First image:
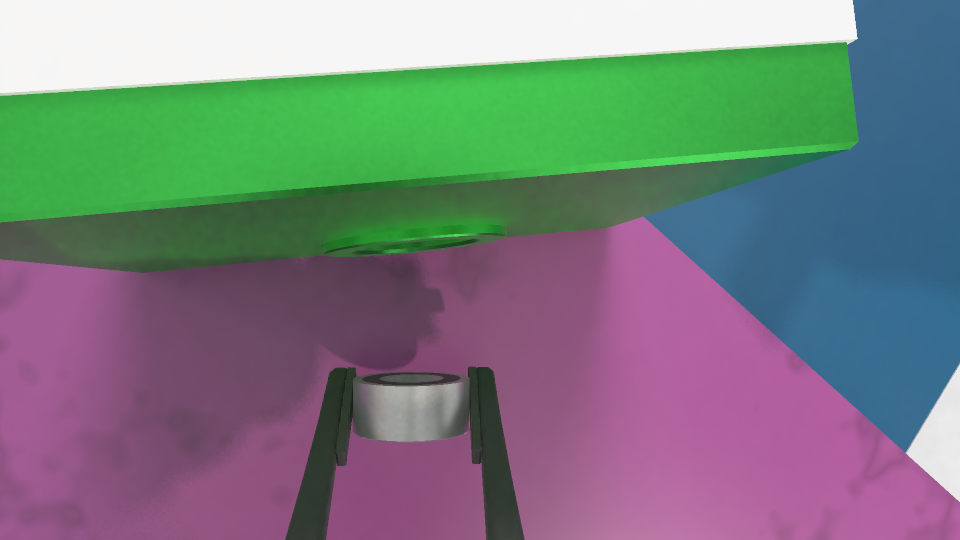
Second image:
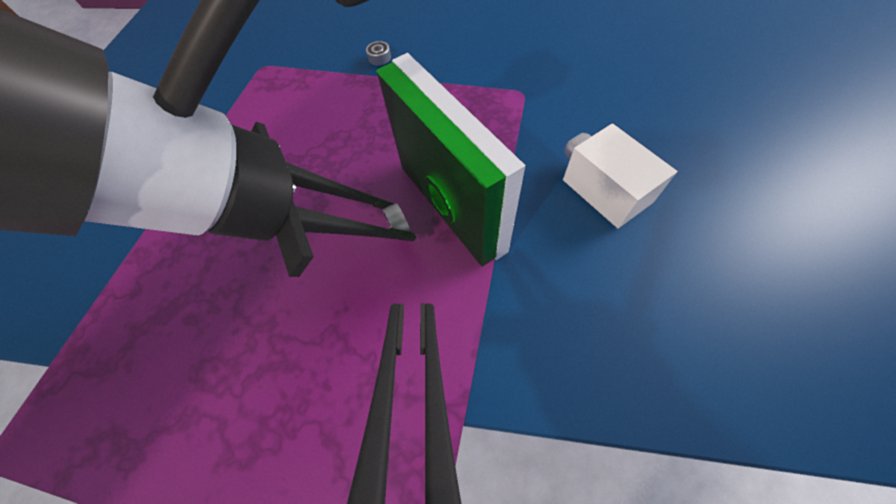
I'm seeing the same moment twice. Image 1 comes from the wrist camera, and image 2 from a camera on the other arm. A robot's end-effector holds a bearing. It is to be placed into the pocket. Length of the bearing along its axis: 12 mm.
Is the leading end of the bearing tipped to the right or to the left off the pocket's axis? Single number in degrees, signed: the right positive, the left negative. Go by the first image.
+6

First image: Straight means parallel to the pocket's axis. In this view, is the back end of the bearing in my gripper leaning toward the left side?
Yes

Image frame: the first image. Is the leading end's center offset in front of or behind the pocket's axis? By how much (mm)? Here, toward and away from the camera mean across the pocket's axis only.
behind, 3.3 mm

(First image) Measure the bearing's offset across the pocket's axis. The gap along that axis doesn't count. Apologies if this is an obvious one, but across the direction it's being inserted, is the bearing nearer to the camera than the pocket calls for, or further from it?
further

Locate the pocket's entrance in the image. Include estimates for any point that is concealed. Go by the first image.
[416, 246]

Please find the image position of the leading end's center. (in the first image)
[411, 378]

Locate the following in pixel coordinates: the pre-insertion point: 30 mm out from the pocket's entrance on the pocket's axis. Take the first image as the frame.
[430, 381]

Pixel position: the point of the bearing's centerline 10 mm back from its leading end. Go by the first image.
[411, 422]

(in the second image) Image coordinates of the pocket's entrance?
[437, 200]

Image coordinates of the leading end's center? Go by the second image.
[403, 218]

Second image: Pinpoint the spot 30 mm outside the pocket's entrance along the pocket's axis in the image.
[404, 220]

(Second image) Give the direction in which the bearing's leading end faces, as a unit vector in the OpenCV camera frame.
[0.88, -0.44, 0.16]

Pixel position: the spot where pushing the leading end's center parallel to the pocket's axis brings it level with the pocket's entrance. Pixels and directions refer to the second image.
[435, 199]

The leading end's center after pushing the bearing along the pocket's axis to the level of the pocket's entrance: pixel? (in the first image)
[398, 249]

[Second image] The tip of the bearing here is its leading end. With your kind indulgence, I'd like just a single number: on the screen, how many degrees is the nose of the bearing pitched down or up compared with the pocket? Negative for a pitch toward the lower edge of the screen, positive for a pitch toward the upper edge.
-5°
